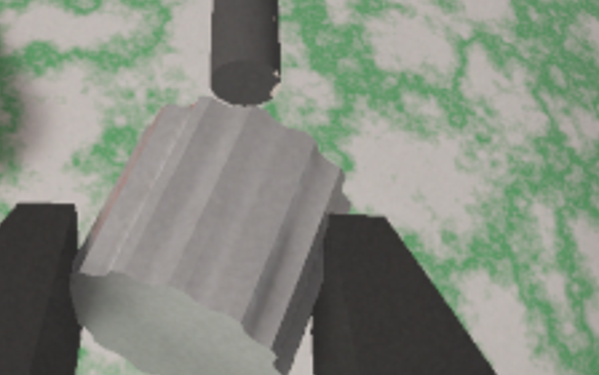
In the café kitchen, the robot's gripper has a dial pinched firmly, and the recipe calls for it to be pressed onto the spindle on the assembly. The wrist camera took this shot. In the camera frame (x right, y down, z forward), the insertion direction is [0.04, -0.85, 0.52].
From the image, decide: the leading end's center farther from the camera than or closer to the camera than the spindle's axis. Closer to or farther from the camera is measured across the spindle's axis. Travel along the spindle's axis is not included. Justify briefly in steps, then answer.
Leading end at (245, 174), spindle at (245, 83)
Gap along the axis ≈ 15.0 mm
Pushed straight on, it lands at (245, 74)
Its miss has a component of 9.7 px closer to the camera
Scale that way ≈ 5.33 px/mm
Offset = 9.7 / 5.33 = 1.8 mm
Final answer: closer

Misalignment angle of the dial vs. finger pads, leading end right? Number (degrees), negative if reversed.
20

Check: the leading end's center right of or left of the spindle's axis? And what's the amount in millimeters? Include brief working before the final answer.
Leading end at (245, 174), spindle at (245, 83)
Gap along the axis ≈ 15.0 mm
Pushed straight on, it lands at (245, 74)
Its miss has a component of 0.5 px right
Scale that way ≈ 8.1 px/mm
Offset = 0.5 / 8.1 = 0.1 mm
Final answer: right, 0.1 mm
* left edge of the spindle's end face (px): (209, 83)
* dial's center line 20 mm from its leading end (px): (177, 324)
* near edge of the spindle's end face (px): (245, 59)
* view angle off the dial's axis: 57 degrees
